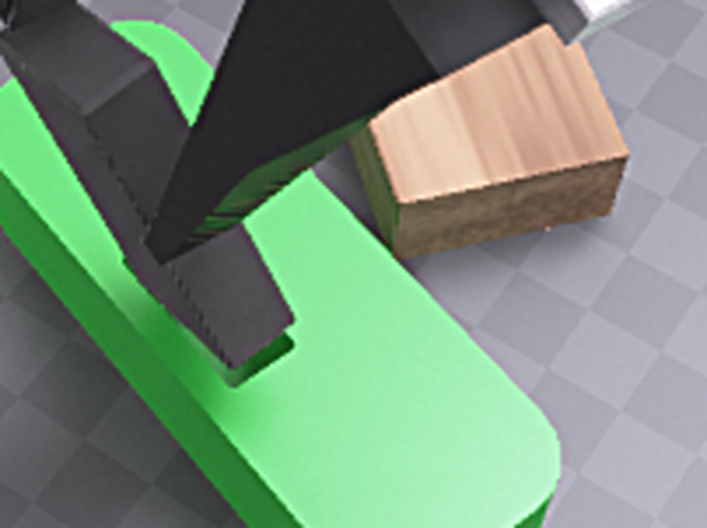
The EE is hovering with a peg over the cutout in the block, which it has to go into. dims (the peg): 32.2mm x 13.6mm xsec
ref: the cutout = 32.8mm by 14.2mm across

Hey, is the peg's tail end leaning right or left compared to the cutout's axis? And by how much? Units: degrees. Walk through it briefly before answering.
Tip at (218, 304)
50 mm back along its center line: (89, 82)
If it were straight, that would be at (216, 127)
The difference has a component of 127.8 px left
At about 6.86 px/mm, that's 127.8 / 6.86 = 18.6 mm
Its tail end leans asin(18.6 / 50) = 22° that way, so its tip points right
Final answer: 22 degrees left

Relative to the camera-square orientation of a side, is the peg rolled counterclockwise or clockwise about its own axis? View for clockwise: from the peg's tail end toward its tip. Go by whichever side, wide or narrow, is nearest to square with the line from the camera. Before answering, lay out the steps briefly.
Across its tip, its midline runs from (191, 325) to (246, 283)
Square to the camera, that would run from (188, 322) to (248, 286)
So it's rolled about 11° counterclockwise
Final answer: counterclockwise

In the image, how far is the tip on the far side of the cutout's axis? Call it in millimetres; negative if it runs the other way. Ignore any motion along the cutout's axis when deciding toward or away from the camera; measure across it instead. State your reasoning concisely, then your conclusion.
Tip at (218, 304), cutout at (207, 302)
Gap along the axis ≈ 11.8 mm
Pushed straight in, it lands at (219, 339)
Its miss has a component of 37.5 px to the near side
Scale that way ≈ 5.05 px/mm
Offset = 37.5 / 5.05 = 7.4 mm
Final answer: -7.4

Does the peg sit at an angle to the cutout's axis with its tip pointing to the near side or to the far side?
near side

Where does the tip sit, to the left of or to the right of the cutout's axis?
right

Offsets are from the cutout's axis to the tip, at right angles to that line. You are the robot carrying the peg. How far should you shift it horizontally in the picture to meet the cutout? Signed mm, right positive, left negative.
-1.9 mm

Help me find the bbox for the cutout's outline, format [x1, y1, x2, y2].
[118, 217, 298, 391]

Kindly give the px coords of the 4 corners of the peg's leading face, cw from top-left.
(148, 285), (202, 244), (293, 325), (236, 369)

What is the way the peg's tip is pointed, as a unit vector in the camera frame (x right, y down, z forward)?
[0.40, 0.68, 0.61]

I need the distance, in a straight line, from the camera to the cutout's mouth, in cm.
32.2 cm
